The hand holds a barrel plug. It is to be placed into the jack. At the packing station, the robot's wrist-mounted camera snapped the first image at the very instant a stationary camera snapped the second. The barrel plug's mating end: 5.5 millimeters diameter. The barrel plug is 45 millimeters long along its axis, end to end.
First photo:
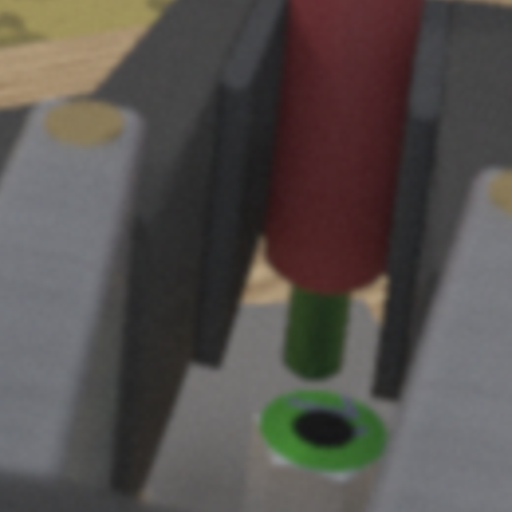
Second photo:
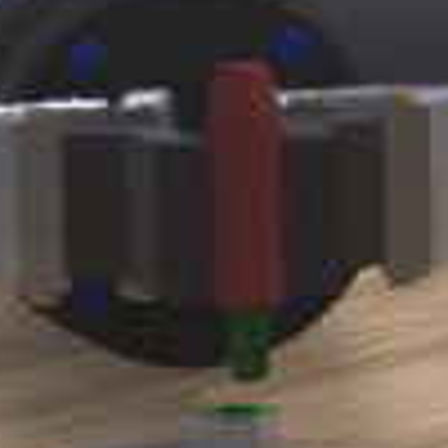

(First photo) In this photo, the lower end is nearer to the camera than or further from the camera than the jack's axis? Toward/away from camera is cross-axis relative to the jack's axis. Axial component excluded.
Further
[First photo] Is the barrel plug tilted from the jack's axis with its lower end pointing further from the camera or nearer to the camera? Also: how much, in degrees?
Further, 3°
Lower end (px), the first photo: (311, 368)
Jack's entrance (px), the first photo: (323, 429)
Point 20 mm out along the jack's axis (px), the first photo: (350, 217)
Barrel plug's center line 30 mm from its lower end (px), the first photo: (350, 51)
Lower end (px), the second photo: (250, 380)
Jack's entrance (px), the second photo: (238, 410)
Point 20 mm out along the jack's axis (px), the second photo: (235, 274)
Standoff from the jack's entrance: 4.7 mm
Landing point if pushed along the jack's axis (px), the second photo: (251, 412)
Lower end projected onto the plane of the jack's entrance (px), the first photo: (305, 415)
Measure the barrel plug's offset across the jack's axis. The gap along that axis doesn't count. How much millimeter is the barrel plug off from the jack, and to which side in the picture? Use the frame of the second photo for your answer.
1.9 mm to the right
